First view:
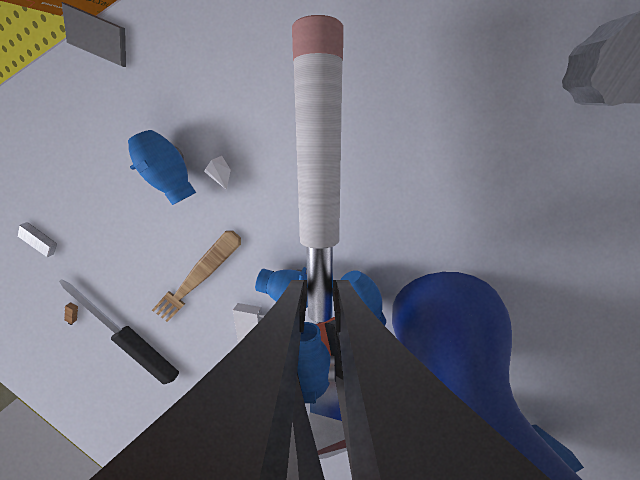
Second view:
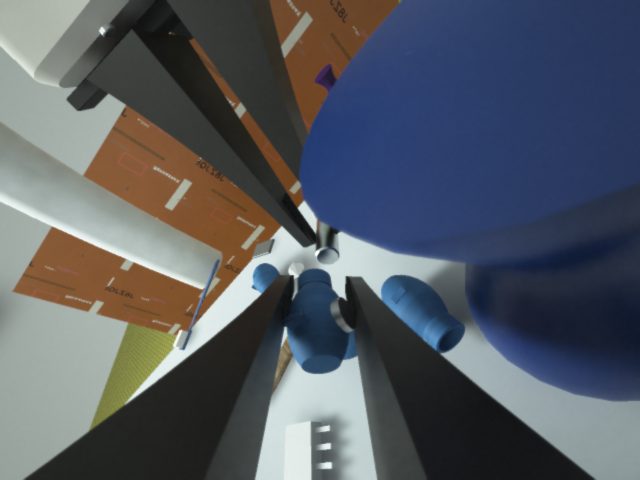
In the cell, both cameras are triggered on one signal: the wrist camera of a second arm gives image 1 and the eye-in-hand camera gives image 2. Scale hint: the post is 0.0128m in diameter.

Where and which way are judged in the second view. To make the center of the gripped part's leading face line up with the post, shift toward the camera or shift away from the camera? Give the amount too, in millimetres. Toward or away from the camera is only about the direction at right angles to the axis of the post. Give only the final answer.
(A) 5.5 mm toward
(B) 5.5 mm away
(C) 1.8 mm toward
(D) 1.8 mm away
A
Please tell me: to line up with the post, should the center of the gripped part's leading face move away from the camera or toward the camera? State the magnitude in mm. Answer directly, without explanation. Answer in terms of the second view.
toward, 5.5 mm
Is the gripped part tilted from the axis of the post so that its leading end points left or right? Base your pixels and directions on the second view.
left
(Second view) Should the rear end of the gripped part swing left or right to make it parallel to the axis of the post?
left
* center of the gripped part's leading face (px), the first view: (304, 332)
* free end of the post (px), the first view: (320, 315)
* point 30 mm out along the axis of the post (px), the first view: (320, 361)
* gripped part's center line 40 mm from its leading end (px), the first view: (311, 384)
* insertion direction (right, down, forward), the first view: [-0.01, -0.94, -0.33]
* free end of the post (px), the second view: (327, 256)
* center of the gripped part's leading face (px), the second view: (314, 279)
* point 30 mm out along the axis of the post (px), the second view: (328, 303)
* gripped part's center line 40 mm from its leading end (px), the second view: (320, 357)
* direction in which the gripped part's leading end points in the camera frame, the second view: [-0.08, -0.63, 0.77]
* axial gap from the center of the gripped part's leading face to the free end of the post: 11.2 mm
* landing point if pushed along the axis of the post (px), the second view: (314, 264)
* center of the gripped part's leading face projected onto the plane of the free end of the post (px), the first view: (304, 314)
